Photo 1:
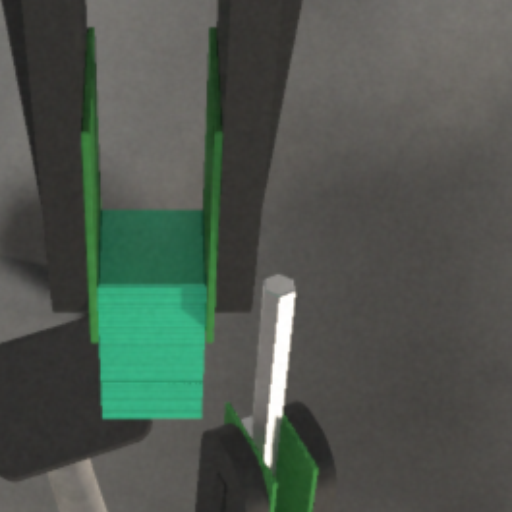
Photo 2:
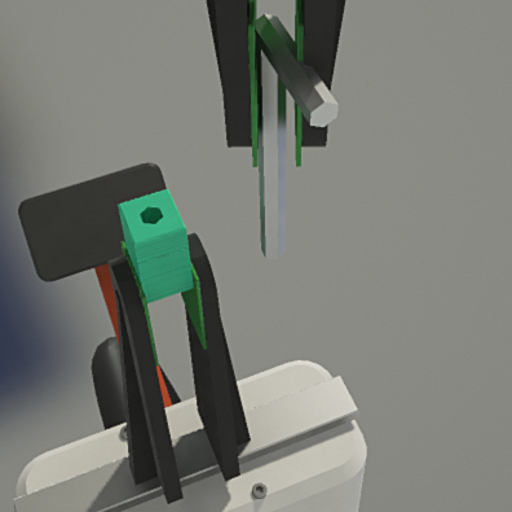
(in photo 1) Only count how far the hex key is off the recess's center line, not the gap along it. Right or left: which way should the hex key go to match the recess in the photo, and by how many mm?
Left, 16.9 mm

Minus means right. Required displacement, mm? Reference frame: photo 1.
16.9 mm

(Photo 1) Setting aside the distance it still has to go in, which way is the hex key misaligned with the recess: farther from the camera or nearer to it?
Farther

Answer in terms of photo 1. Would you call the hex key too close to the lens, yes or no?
No
